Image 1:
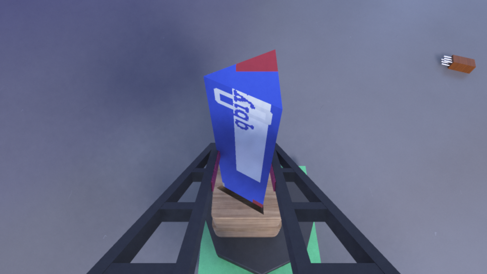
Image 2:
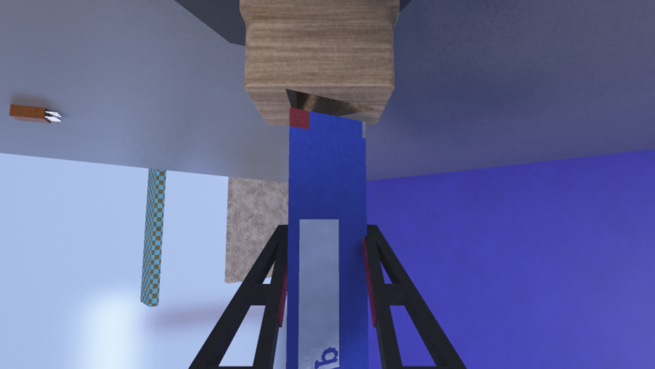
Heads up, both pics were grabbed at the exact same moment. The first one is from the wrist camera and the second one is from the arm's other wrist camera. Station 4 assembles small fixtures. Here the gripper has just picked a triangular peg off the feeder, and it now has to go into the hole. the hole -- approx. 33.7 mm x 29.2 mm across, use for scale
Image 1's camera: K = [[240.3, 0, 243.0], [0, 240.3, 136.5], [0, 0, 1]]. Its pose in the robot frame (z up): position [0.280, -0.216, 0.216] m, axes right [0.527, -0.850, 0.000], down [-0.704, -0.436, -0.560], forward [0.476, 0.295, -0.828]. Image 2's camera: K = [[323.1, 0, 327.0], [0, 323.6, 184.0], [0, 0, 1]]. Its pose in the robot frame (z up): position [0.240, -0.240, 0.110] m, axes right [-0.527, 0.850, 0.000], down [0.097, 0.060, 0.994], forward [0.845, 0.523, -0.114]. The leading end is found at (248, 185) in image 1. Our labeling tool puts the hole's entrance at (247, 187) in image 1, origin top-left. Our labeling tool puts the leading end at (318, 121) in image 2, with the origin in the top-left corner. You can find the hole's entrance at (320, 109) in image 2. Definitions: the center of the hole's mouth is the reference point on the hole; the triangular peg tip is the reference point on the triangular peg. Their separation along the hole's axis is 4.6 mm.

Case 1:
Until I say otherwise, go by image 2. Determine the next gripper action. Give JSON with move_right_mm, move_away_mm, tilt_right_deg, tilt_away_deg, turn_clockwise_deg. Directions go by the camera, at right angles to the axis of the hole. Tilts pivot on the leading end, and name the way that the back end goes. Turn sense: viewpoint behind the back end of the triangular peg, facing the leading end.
{"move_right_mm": 0.9, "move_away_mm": 0.5, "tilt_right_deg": 0, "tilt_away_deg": 0, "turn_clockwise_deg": 0}
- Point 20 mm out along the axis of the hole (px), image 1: (247, 174)
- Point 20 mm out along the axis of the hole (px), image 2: (320, 167)
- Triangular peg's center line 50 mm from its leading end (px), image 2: (317, 275)
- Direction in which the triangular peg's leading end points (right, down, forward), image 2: [0.00, -0.99, 0.11]
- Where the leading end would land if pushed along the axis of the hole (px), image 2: (318, 108)
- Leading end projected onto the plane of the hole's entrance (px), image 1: (248, 188)
